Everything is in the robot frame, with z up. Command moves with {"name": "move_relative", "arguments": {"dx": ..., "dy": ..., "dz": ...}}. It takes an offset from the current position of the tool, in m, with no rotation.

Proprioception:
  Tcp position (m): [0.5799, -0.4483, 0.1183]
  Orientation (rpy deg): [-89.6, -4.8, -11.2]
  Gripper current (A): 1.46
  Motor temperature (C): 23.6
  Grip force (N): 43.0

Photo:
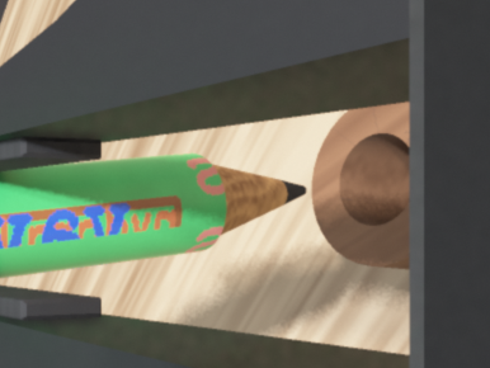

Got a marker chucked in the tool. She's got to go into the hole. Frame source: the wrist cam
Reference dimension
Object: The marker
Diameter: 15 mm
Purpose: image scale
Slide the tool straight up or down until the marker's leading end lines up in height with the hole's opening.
{"name": "move_relative", "arguments": {"dx": 0.0000, "dy": 0.0000, "dz": -0.0190}}

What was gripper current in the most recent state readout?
1.46 A

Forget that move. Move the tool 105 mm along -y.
{"name": "move_relative", "arguments": {"dx": 0.0000, "dy": -0.1050, "dz": 0.0000}}
